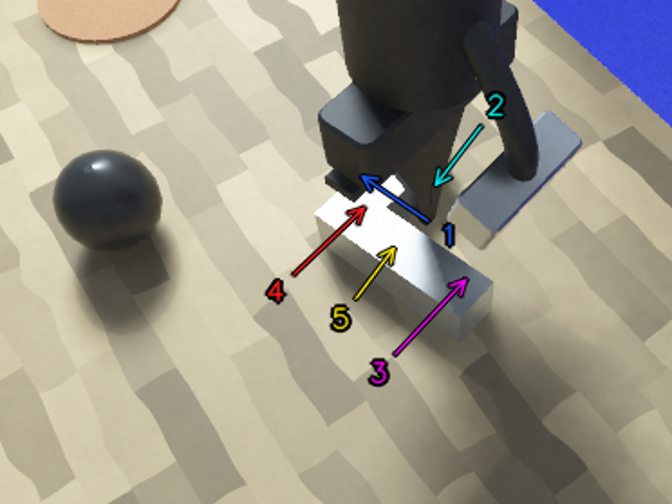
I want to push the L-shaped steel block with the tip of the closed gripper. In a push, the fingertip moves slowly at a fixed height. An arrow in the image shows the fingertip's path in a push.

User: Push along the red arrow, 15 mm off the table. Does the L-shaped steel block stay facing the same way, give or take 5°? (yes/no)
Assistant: no
